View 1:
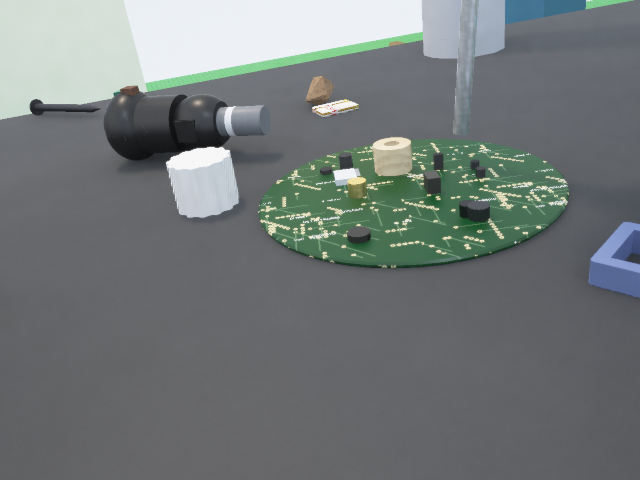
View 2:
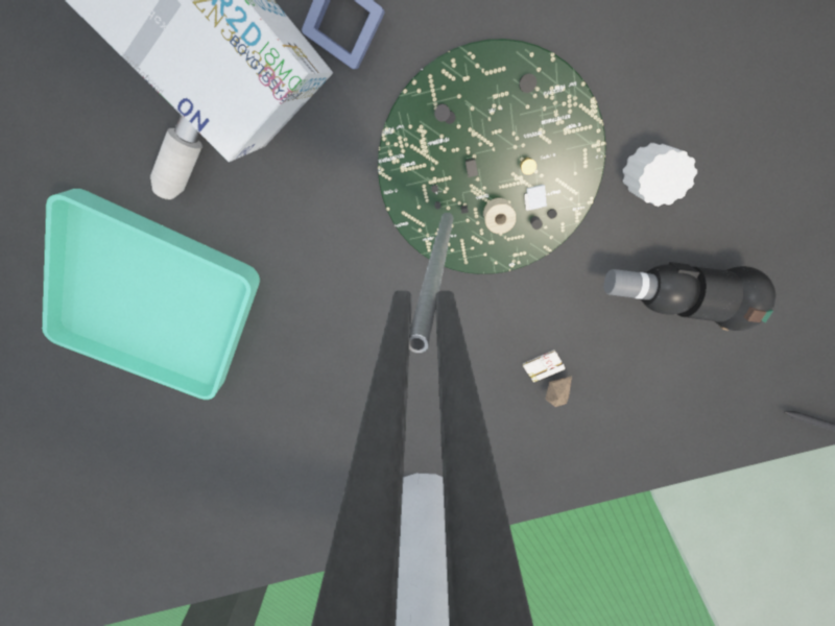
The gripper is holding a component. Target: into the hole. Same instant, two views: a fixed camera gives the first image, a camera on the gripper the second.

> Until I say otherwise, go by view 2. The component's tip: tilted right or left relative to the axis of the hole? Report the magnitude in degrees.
right, 4 degrees
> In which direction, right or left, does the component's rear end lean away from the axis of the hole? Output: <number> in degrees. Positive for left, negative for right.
4
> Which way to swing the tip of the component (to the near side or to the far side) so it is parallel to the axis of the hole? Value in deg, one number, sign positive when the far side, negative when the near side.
-1
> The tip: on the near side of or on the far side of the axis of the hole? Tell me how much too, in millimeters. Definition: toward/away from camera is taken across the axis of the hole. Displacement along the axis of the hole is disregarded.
near side, 7.9 mm
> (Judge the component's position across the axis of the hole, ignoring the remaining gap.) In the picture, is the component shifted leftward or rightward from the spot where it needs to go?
It's shifted leftward.
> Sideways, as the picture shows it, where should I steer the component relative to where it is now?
Further right
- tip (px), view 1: [460, 132]
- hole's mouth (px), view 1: [391, 143]
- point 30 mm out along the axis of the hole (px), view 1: [386, 70]
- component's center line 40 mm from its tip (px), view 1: [467, 28]
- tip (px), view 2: [447, 218]
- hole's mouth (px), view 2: [500, 219]
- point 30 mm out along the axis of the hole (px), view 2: [508, 239]
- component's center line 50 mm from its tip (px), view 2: [438, 255]
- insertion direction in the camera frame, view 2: [0.04, -0.51, 0.86]
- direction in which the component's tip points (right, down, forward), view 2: [0.12, -0.50, 0.86]
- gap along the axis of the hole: 3.0 mm
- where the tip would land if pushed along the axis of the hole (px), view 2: [447, 216]
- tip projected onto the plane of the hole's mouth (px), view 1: [461, 139]
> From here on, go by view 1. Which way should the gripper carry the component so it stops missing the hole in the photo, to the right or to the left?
It should carry it to the left.
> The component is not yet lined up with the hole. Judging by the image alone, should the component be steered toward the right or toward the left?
Toward the left
